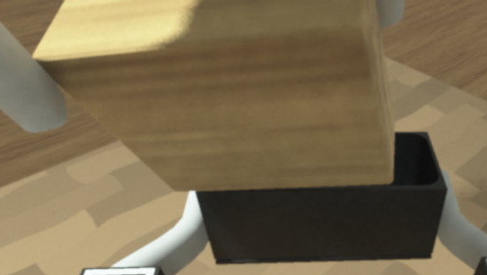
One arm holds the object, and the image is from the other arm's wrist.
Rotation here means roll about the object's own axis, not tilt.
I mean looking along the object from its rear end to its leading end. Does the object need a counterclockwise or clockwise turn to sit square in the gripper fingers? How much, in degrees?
27° counterclockwise
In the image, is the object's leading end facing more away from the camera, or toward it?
Away
